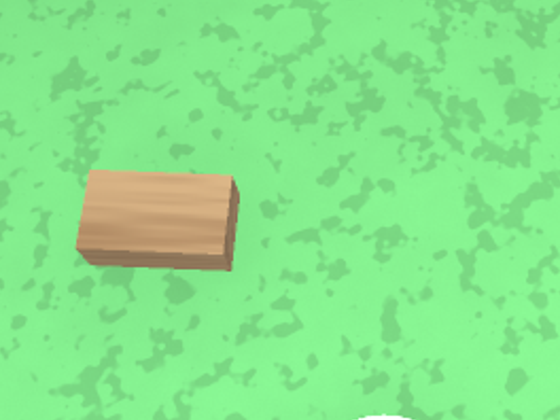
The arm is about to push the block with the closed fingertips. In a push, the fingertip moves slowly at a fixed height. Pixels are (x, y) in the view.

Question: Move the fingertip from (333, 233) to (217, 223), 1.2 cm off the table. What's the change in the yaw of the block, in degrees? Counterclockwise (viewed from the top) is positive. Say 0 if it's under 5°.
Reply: 0
